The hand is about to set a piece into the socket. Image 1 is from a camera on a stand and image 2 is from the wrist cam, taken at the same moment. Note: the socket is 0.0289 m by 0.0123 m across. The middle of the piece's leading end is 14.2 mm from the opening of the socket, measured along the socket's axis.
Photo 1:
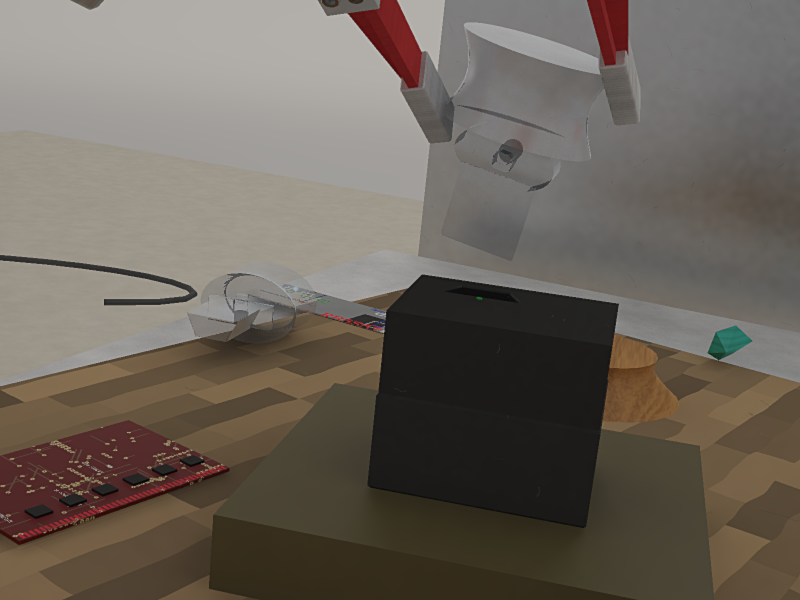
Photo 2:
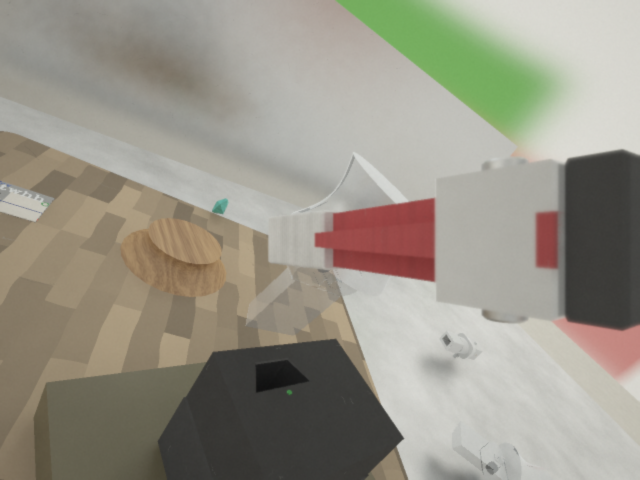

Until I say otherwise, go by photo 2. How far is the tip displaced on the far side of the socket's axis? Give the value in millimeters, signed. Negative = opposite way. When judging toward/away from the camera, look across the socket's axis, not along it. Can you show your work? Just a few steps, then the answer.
Photo 2: tip at (266, 319), socket at (278, 373)
Photo 1: tip at (480, 243), socket at (483, 292)
Let g be the gap along the axis, d the offset away from photo 2's camera, and s the offset to the right in photo 2
s ≈ -17.0 mm
In photo 2 it looks 13.8 mm out along the axis: 0.75 g + 0.66 d + 0.05 s = 13.8
In photo 1 it looks -3.4 mm across the axis (right is positive): 0.87 d + 0.5 s = -3.4
Solving: g = 14.4 mm, d = 5.9 mm
Answer: +5.9
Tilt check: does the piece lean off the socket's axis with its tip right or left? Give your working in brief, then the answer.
Tip at (266, 319)
50 mm back along its center line: (351, 244)
If it were straight, that would be at (326, 226)
The difference has a component of 30.1 px right
At about 2.63 px/mm, that's 30.1 / 2.63 = 11.4 mm
Its tail end leans asin(11.4 / 50) = 13° that way, so its tip points left
Answer: left
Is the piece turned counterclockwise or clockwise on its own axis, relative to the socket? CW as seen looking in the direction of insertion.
clockwise
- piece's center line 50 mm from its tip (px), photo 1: (519, 116)
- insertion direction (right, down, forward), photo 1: [-0.10, 0.96, 0.26]
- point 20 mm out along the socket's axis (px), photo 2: (302, 341)
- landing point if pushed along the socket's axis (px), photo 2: (252, 342)
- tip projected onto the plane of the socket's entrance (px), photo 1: (475, 280)
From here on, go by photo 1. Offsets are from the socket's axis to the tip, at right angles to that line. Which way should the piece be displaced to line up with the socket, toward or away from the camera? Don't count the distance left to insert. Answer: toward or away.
toward
